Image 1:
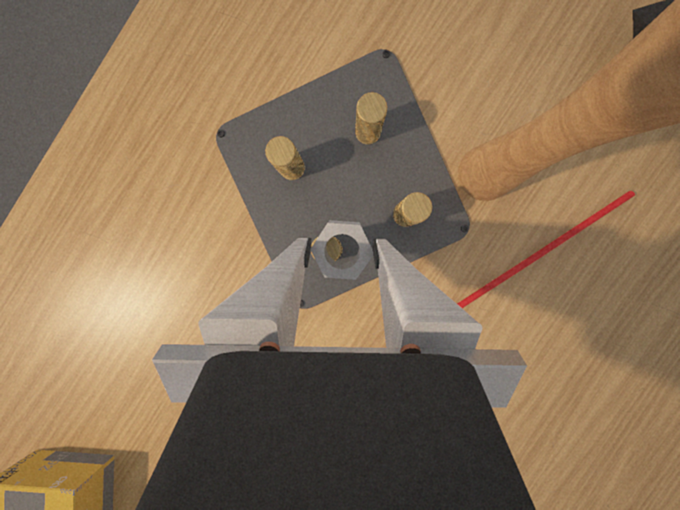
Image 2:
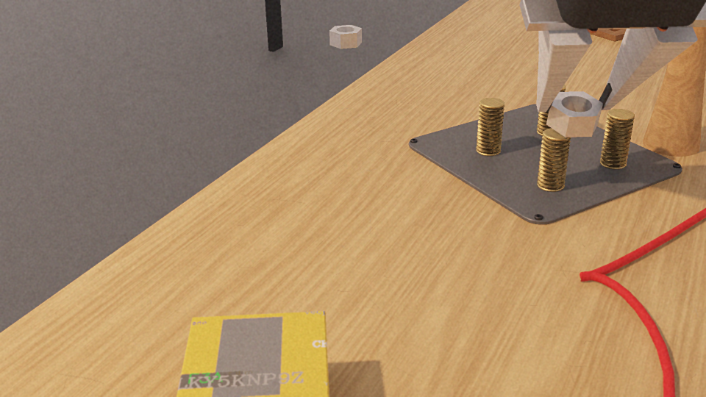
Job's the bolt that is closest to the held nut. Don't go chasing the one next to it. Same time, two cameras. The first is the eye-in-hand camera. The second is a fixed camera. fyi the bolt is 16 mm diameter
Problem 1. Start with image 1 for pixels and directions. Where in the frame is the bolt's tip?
[325, 249]

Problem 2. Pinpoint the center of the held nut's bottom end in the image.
[342, 246]

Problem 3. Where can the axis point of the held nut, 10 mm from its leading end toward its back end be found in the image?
[342, 250]

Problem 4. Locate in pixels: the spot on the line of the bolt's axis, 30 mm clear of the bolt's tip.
[320, 250]

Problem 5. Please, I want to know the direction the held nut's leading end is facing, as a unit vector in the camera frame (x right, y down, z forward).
[0.02, -0.21, 0.98]

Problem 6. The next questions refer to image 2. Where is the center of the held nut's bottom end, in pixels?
[572, 124]

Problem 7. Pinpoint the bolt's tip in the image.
[557, 133]

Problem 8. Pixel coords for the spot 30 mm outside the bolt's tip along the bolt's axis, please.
[563, 83]

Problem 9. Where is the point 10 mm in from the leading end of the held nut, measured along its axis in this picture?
[575, 109]

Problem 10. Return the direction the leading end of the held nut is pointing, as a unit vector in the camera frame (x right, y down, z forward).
[0.00, 0.78, 0.63]

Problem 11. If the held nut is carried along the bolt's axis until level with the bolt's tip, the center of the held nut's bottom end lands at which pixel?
[571, 131]

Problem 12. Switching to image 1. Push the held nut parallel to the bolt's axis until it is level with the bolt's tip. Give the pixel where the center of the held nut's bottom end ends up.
[342, 246]

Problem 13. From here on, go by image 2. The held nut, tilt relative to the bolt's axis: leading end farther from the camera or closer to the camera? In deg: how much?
9° farther

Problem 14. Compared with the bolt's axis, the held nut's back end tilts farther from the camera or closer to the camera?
closer

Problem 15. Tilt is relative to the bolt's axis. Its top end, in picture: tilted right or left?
right

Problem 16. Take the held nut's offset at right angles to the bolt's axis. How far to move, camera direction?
5 mm toward the camera.

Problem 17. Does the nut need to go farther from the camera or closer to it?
Closer to the camera, by 5 mm.

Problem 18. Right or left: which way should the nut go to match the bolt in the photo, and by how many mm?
Left, 8 mm

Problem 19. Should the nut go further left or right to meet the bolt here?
left

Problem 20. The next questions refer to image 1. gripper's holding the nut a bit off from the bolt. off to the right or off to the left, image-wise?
to the right

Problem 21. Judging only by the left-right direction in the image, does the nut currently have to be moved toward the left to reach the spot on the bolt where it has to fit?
Yes
